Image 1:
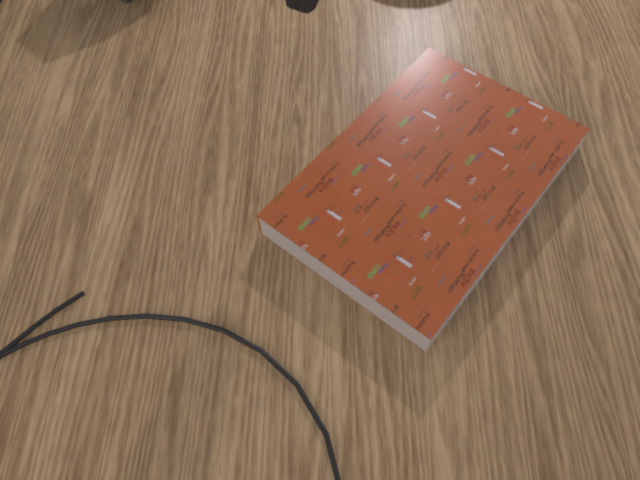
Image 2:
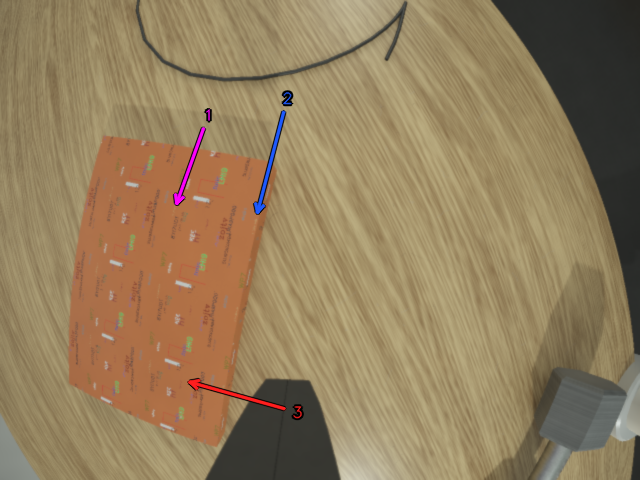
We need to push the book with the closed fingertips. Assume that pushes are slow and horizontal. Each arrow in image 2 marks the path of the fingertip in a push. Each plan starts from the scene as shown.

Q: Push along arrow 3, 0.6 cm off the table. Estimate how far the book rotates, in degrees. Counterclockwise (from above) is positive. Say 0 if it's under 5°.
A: -15

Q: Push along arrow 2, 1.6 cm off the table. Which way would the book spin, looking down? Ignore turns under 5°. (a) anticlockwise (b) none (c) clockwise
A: c
